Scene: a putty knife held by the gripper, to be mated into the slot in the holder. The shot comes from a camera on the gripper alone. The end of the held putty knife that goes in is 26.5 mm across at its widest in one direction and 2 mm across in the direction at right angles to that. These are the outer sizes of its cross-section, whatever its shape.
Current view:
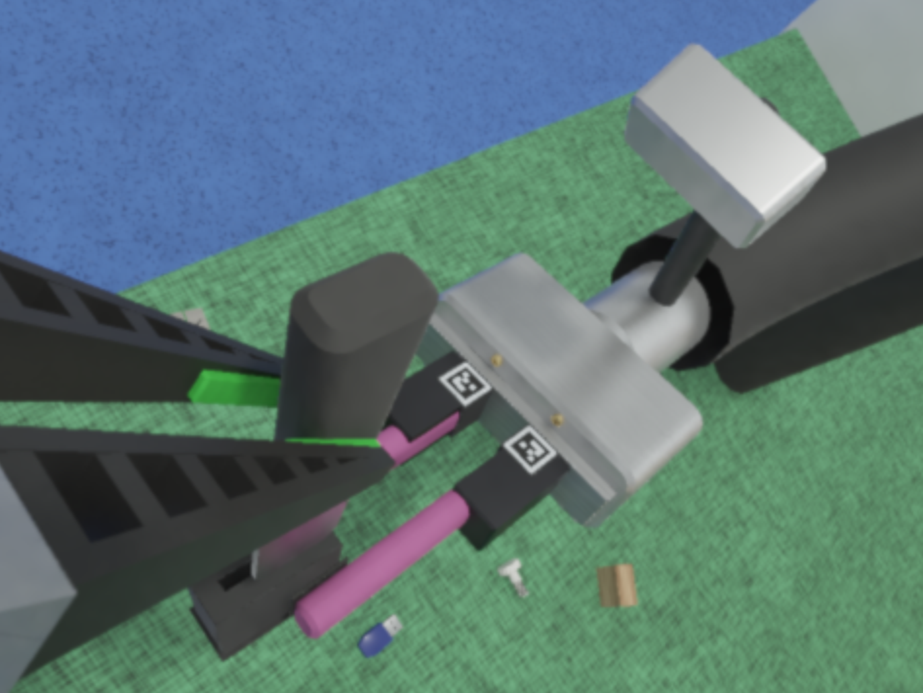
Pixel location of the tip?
[292, 557]
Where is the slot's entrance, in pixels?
[265, 558]
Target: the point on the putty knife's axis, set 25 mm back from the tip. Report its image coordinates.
[300, 531]
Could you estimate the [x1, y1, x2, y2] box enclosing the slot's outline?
[217, 528, 310, 591]
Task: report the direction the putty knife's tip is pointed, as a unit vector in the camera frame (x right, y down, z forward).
[-0.28, 0.41, 0.87]
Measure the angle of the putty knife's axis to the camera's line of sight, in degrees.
16
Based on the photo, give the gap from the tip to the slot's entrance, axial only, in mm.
2.2
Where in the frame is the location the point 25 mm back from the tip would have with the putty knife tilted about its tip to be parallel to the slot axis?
[294, 522]
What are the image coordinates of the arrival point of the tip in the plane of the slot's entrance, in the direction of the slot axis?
[292, 560]
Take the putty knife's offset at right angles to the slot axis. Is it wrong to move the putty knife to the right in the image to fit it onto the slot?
Yes
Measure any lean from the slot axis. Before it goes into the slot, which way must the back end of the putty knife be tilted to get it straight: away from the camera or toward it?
The back end must be tilted 5° away from the camera.
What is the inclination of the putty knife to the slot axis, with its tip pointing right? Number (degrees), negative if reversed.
-3
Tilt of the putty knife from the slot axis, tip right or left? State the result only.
Left
